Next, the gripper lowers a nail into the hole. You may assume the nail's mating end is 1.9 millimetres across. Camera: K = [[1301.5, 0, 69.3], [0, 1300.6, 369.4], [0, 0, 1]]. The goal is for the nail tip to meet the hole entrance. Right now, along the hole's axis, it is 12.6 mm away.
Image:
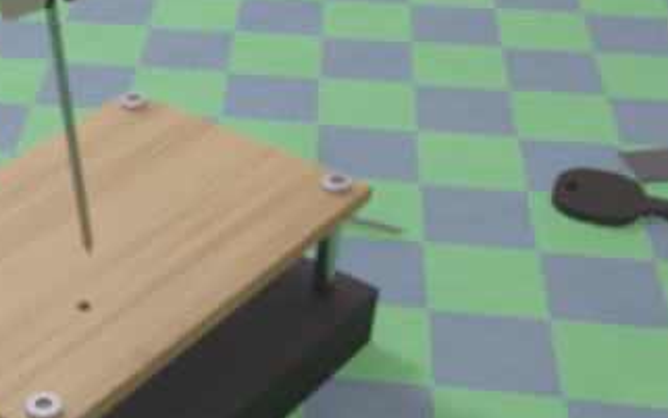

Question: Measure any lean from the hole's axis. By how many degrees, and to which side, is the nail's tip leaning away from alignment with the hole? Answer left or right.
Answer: 6 degrees, right
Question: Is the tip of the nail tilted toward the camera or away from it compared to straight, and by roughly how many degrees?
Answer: Away from the camera, 5°
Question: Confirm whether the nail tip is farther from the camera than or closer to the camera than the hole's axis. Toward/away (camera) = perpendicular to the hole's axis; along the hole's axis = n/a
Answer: closer
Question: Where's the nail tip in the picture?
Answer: (89, 255)
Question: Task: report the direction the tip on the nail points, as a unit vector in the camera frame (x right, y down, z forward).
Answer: [0.13, 0.70, 0.71]
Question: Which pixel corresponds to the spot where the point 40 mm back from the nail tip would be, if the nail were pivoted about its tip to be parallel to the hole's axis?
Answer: (87, 49)
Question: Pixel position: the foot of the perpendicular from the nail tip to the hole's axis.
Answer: (83, 249)
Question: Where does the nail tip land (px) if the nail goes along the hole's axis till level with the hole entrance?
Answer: (90, 310)
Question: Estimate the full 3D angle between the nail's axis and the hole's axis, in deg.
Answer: 8°
